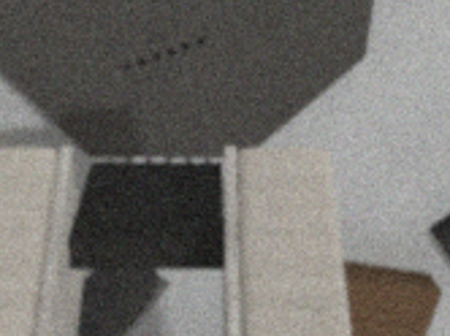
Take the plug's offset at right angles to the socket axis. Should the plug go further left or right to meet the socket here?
right

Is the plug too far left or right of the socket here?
left

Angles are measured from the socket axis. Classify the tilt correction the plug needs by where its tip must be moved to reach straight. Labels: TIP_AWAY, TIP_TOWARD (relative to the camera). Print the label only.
TIP_TOWARD

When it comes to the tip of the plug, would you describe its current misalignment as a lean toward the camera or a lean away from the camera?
Away

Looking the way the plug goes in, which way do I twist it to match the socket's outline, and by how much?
Counterclockwise, 18°

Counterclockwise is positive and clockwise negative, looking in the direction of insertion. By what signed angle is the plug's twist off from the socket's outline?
-18°

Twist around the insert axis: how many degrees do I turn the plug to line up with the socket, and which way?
18°, counterclockwise

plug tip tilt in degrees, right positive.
7

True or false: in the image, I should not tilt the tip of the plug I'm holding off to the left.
False

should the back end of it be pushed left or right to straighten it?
right
